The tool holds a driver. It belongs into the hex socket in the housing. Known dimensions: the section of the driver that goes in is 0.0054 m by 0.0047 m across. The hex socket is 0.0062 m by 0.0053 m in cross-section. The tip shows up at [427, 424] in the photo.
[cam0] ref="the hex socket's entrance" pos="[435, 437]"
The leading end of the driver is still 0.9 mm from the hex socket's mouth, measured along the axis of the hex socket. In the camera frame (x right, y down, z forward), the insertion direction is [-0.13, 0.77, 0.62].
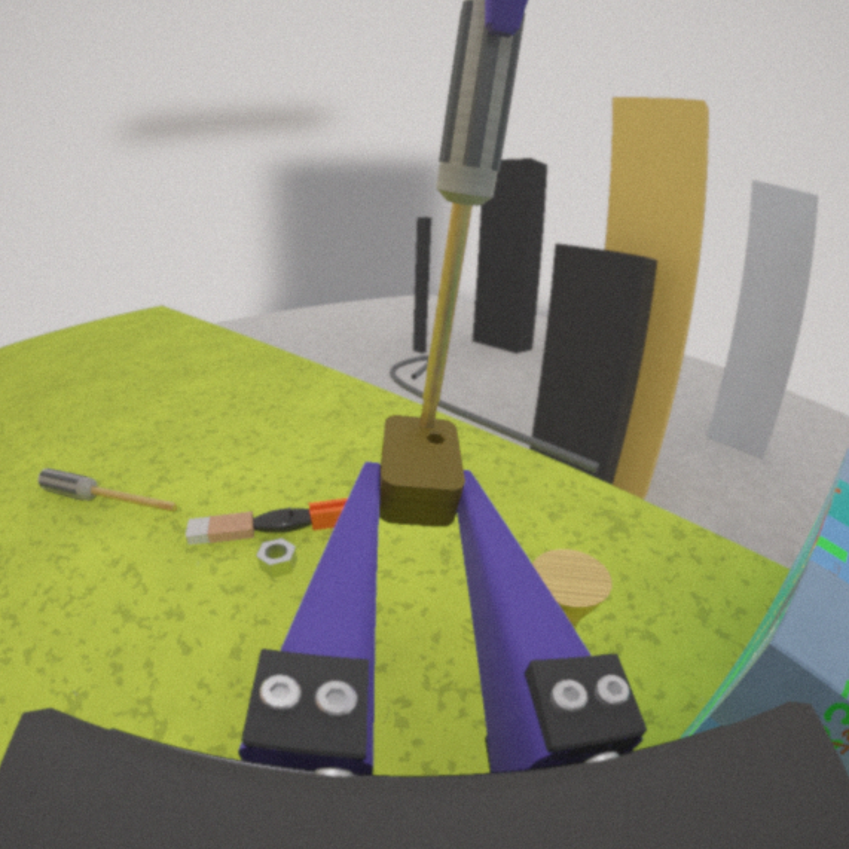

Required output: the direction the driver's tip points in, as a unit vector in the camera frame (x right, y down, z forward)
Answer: [-0.12, 0.78, 0.62]
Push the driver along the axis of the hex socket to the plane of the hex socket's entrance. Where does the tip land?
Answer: [426, 426]
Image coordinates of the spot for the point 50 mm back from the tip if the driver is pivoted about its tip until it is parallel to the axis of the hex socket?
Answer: [453, 274]
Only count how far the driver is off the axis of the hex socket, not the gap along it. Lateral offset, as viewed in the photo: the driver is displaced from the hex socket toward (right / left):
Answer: Left
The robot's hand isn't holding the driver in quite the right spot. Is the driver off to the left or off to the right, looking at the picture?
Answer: It's off to the left.
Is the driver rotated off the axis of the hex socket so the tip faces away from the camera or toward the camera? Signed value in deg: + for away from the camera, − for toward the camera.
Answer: 0
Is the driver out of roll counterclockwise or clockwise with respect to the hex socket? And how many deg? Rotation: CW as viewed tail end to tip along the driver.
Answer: Hard to tell from this view: probably between 8° counterclockwise and 42° counterclockwise. A closer look or another angle would help.
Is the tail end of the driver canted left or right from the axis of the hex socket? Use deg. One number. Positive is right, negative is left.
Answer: -1
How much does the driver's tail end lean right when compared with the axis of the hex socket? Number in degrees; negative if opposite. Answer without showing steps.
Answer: -1
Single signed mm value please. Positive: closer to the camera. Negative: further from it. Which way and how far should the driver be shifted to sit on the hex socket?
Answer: 4.8
